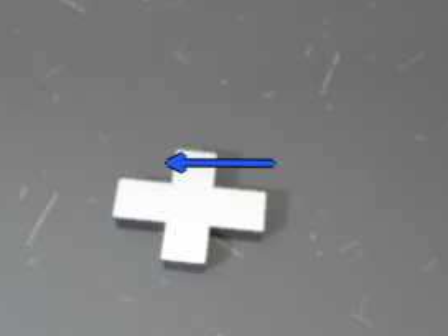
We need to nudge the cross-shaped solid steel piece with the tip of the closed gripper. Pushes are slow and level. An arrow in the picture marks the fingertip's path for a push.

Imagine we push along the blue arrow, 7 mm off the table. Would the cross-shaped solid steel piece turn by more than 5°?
Yes
